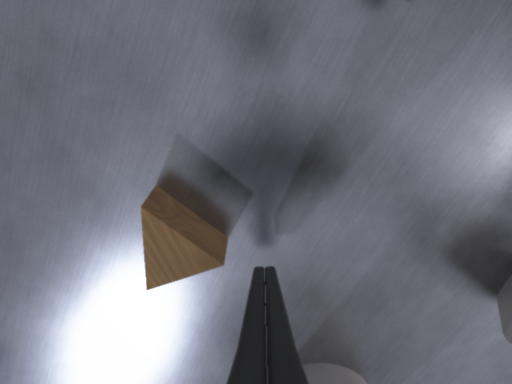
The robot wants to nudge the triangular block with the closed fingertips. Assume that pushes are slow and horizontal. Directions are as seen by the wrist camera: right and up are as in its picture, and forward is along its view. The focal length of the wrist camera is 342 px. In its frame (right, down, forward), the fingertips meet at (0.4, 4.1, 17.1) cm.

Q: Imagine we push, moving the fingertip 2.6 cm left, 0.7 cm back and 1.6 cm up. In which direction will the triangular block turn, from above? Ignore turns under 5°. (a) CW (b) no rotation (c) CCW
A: c

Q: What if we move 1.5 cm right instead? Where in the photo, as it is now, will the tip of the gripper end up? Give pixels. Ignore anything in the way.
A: (295, 275)

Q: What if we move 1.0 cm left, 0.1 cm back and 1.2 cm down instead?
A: (243, 300)

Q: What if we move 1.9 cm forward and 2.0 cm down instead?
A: (263, 302)

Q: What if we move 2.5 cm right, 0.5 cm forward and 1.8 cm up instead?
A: (312, 237)
